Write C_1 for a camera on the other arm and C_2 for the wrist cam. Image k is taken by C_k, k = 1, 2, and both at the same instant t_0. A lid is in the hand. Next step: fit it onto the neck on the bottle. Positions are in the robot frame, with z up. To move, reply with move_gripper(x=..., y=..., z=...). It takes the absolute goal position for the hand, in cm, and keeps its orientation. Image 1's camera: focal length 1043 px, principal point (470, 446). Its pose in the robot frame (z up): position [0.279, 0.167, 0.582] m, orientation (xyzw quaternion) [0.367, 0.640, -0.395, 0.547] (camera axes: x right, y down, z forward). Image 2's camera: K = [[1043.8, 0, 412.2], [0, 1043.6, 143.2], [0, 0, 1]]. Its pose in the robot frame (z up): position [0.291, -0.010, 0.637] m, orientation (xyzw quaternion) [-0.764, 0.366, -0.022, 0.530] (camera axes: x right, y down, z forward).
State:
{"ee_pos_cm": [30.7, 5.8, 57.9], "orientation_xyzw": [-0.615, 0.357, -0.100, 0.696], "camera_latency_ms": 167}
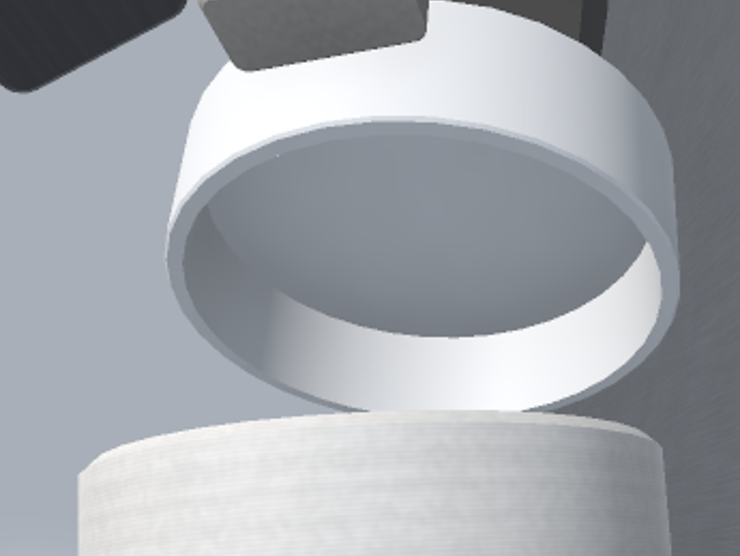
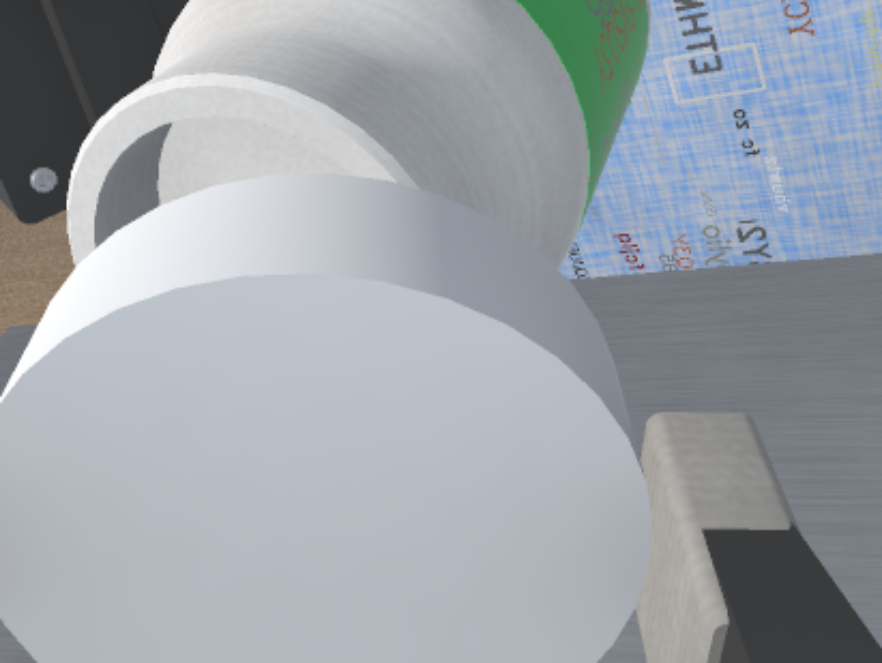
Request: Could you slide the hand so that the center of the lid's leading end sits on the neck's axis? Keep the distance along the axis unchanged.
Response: move_gripper(x=29.9, y=7.1, z=58.5)
